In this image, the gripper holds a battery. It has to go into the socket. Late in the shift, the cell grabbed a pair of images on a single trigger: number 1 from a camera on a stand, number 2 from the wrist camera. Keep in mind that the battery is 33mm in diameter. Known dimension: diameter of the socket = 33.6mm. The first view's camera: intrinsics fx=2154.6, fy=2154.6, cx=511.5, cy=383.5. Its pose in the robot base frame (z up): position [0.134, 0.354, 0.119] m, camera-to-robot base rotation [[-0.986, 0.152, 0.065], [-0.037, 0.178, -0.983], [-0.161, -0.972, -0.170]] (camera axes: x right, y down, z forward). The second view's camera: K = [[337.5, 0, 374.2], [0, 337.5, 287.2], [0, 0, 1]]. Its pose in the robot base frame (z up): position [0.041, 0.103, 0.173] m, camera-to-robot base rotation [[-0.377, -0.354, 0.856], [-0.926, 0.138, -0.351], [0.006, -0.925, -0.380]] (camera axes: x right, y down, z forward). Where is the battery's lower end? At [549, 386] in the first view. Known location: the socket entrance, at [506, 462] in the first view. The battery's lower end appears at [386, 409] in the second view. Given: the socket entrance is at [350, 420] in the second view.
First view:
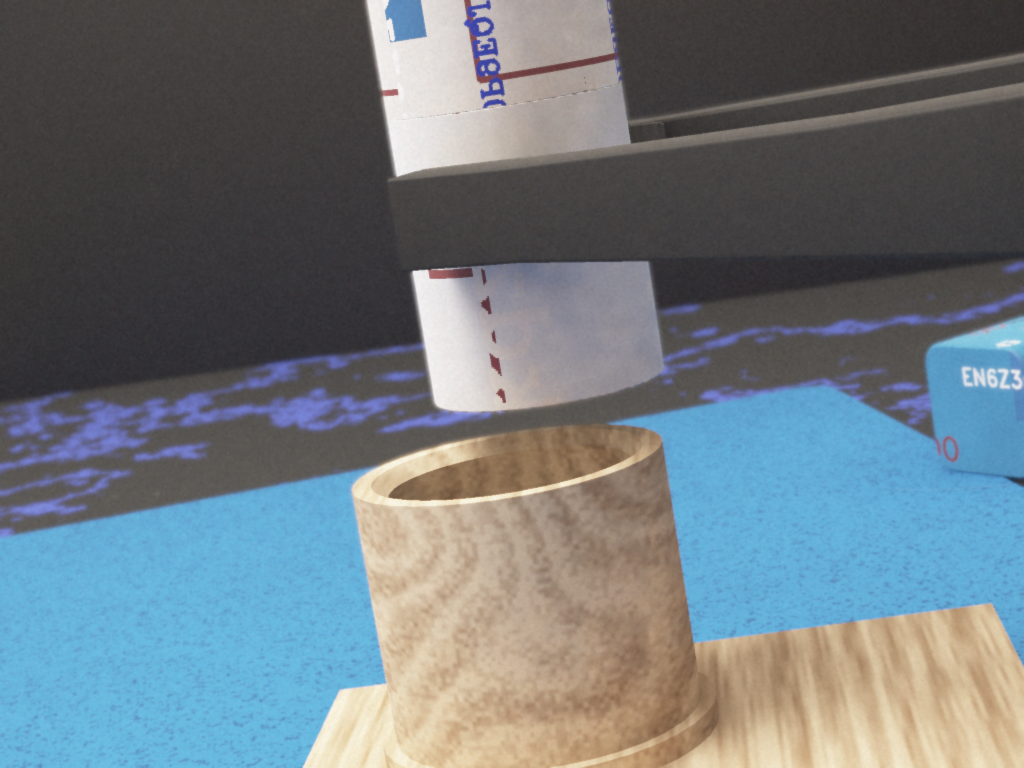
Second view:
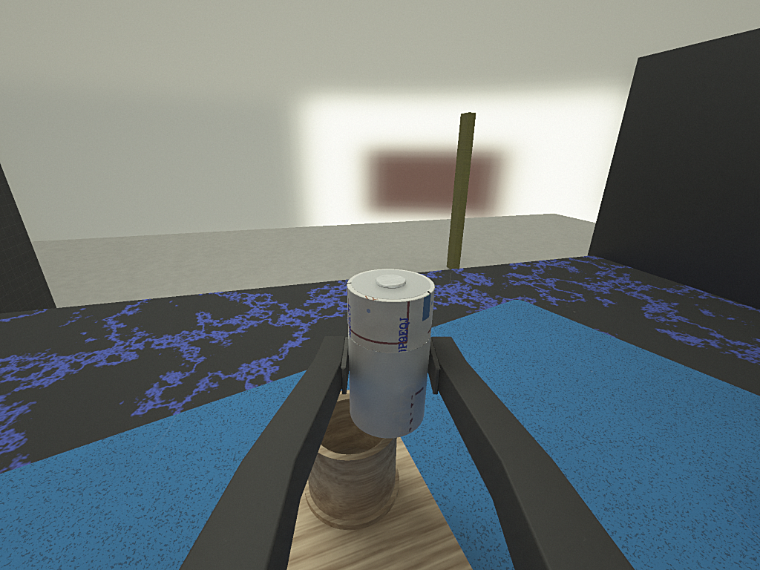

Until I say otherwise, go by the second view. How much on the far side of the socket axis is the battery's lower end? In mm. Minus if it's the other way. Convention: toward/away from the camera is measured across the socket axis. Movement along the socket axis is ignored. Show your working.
The second view: bottom at [386, 409], socket at [350, 420]
The first view: bottom at [549, 386], socket at [506, 462]
Let g be the gap along the axis, d the offset away from the second view's camera, and s the offset to the right in the second view
s ≈ 16.3 mm
In the second view it looks 3.6 mm out along the axis: 0.72 g + 0.69 d - 0.05 s = 3.6
In the first view it looks 7.8 mm across the axis (right is positive): -0.9 d + 0.43 s = 7.8
Solving: g = 7.0 mm, d = -0.9 mm
=> -0.9
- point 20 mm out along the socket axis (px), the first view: [482, 319]
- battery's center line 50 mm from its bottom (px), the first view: [493, 34]
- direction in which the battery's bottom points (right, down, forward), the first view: [0.16, 0.97, 0.17]
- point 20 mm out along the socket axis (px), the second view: [349, 384]
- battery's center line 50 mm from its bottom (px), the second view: [389, 309]
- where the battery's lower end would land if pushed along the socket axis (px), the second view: [386, 421]
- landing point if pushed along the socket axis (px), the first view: [557, 433]

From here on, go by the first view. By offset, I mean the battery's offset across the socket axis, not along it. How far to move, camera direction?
14.5 mm toward the camera.

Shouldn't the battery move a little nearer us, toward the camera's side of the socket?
Yes
